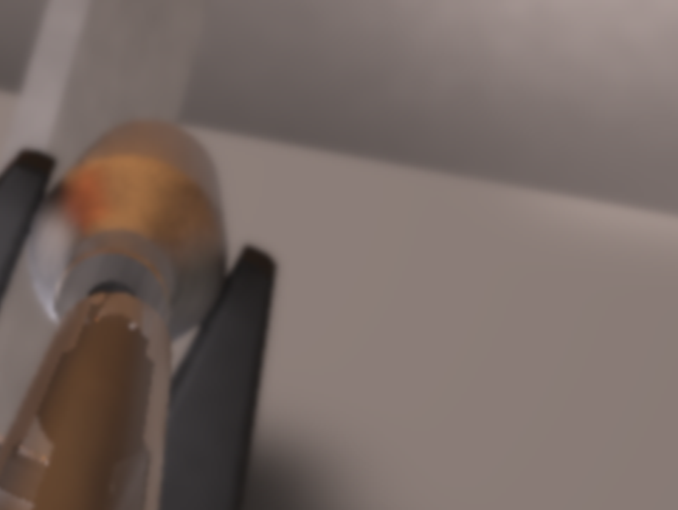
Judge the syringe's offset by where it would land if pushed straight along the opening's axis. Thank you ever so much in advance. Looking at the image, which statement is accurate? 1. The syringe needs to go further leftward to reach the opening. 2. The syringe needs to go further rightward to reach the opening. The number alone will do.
1

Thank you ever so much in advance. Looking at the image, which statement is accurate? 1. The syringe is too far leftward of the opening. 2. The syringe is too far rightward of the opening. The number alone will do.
2

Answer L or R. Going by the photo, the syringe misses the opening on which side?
R
